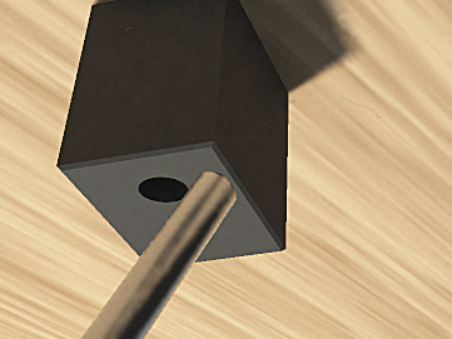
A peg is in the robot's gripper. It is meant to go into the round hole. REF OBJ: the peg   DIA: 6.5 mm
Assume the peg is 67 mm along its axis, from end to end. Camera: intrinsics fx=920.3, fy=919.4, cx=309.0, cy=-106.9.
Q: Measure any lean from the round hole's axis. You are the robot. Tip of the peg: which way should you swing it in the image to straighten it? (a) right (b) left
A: b
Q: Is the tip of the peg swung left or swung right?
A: It's swung right.
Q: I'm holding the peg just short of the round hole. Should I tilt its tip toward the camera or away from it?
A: Toward the camera.
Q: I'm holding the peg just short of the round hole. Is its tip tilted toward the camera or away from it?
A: Away from the camera.
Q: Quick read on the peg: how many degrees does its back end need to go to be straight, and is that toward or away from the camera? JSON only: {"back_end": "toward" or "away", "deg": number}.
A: {"back_end": "away", "deg": 9.3}
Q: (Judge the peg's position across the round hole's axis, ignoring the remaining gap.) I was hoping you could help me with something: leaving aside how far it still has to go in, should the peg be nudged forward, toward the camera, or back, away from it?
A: back
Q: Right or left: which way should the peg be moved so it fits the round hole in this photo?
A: left
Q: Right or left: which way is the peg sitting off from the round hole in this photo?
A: right
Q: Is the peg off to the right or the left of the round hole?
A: It's off to the right.
